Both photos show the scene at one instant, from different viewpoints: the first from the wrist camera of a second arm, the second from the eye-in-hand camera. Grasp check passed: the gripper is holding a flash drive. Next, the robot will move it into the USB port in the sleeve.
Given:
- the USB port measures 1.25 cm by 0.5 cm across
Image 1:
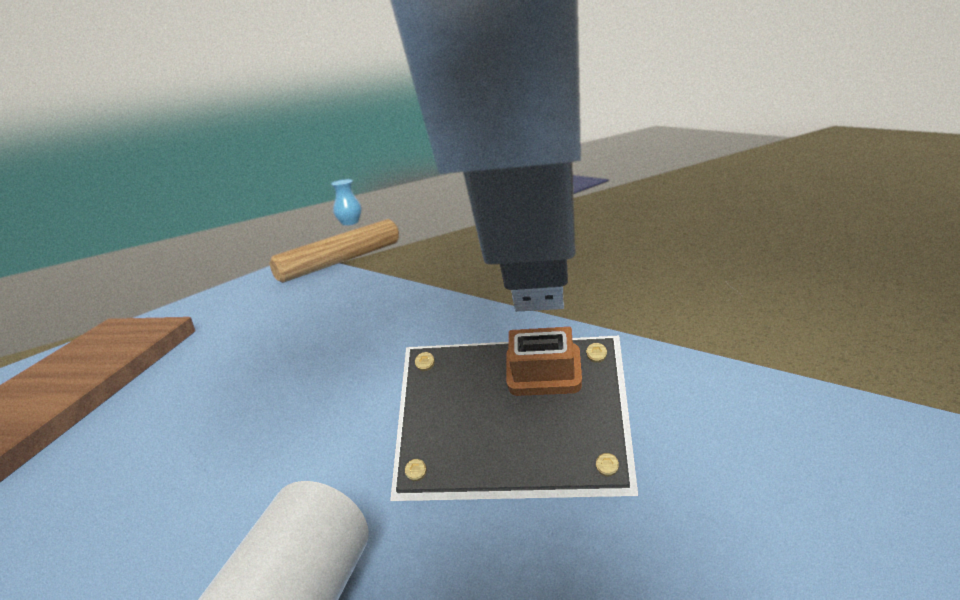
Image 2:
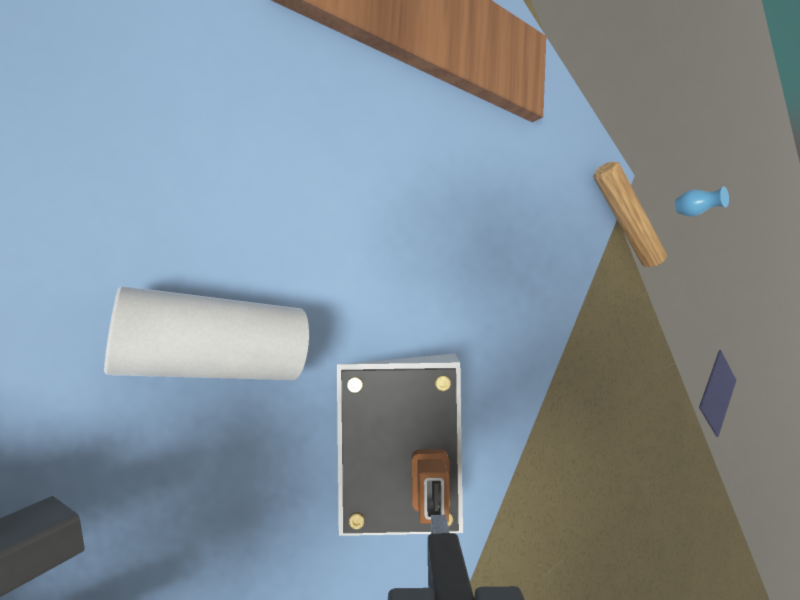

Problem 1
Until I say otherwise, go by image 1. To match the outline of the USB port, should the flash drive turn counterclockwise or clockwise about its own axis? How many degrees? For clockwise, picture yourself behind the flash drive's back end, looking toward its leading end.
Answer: 0 degrees
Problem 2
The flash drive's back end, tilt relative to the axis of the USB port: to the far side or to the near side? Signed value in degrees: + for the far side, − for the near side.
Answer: 0
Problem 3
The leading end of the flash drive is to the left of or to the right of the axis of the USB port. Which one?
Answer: Right
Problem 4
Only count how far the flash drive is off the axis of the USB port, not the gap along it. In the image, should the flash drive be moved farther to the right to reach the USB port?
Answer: No
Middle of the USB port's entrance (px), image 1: (540, 343)
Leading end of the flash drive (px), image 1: (539, 303)
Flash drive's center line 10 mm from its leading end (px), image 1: (536, 279)
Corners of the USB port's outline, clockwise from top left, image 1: (517, 336), (562, 333), (563, 349), (517, 352)
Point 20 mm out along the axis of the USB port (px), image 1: (534, 302)
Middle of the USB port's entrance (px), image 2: (434, 498)
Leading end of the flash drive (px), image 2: (438, 534)
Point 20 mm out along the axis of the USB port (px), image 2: (440, 529)
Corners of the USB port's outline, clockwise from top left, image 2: (426, 480), (441, 480), (441, 516), (427, 516)
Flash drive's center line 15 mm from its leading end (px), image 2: (444, 566)
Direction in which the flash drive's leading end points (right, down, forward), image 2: [0.00, 0.02, 1.00]
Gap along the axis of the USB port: 20.7 mm
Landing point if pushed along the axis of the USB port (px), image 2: (432, 501)
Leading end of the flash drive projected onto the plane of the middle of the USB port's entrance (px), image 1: (544, 345)
